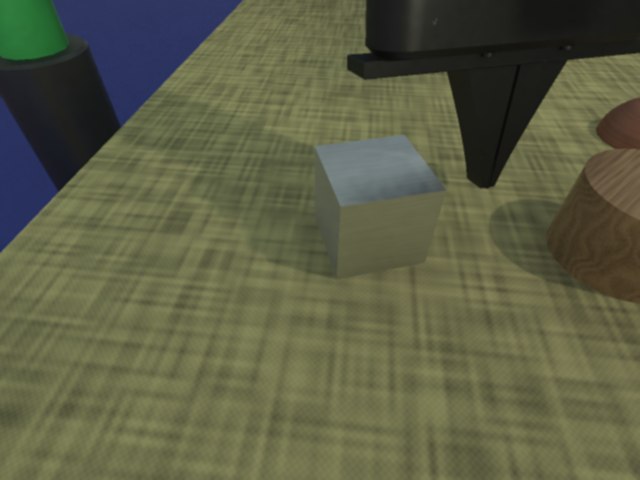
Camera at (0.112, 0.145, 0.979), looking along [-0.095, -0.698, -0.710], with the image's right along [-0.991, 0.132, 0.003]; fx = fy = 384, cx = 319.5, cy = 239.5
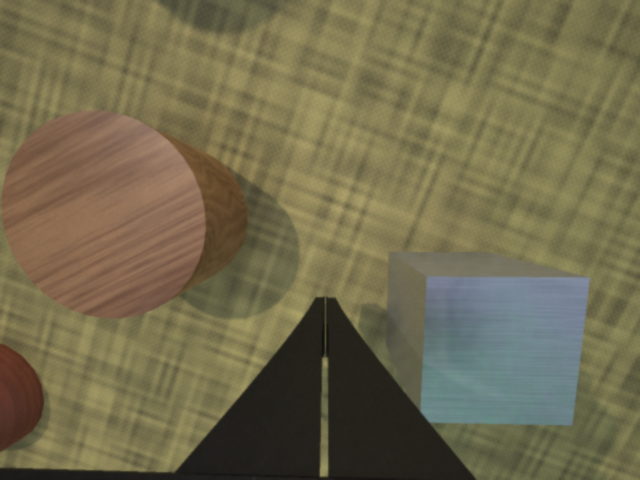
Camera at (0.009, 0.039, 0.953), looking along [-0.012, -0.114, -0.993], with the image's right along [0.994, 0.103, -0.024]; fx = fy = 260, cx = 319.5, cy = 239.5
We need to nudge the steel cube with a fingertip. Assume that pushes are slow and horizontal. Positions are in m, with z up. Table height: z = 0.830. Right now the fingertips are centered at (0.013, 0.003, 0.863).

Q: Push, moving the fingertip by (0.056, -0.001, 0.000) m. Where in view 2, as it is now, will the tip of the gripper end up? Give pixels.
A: (480, 332)

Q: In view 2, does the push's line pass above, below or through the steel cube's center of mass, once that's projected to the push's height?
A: Through it

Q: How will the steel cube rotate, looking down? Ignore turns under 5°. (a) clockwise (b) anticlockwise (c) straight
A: c
